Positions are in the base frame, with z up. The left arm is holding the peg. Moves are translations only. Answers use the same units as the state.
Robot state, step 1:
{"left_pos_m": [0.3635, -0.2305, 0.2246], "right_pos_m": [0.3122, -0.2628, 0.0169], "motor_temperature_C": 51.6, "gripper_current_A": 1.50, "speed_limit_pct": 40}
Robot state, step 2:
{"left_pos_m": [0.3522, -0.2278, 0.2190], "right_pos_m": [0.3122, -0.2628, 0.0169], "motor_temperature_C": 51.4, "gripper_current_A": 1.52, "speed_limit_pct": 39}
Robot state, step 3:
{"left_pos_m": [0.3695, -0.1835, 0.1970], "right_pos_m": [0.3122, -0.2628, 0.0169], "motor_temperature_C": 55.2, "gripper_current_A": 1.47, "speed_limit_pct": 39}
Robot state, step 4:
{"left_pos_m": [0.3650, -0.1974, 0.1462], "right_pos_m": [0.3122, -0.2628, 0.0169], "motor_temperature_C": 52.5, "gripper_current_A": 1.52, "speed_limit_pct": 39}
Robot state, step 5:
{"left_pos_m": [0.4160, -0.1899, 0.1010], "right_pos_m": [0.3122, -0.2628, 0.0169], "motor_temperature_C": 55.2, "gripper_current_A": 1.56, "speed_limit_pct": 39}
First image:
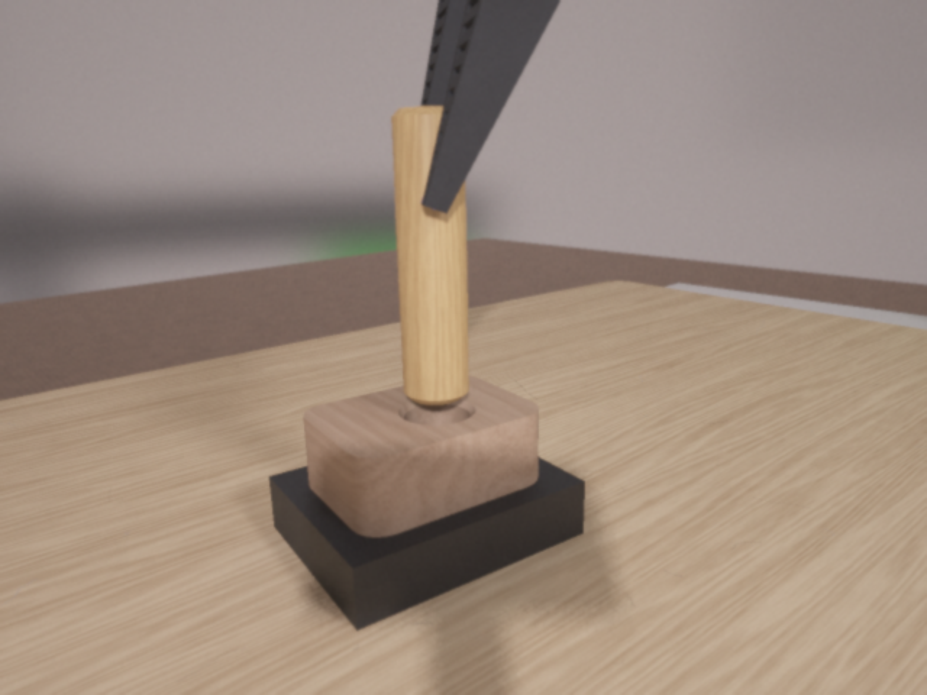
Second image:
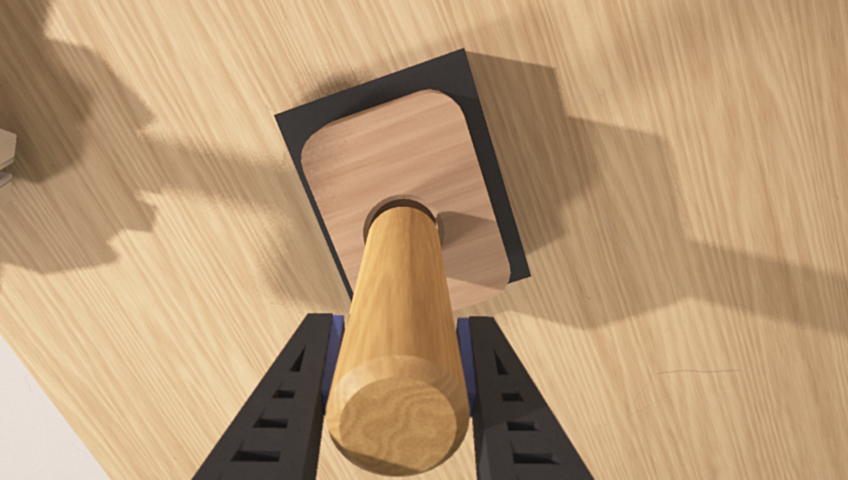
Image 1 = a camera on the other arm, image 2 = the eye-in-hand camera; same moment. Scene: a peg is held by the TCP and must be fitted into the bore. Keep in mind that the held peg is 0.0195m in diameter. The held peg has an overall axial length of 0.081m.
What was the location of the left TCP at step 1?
[0.3635, -0.2305, 0.2246]

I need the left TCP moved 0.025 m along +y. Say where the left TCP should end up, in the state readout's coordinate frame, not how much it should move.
[0.4160, -0.1649, 0.1010]
